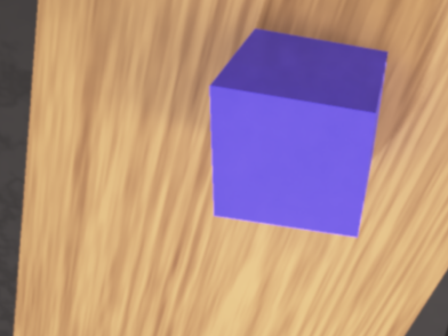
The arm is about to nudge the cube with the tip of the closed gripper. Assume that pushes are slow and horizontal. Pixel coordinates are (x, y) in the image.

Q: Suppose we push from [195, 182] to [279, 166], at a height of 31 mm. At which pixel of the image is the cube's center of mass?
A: [304, 130]

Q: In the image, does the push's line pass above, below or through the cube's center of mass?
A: Below it

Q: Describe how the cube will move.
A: It slides, and turns counterclockwise by about 15° (seen from above).
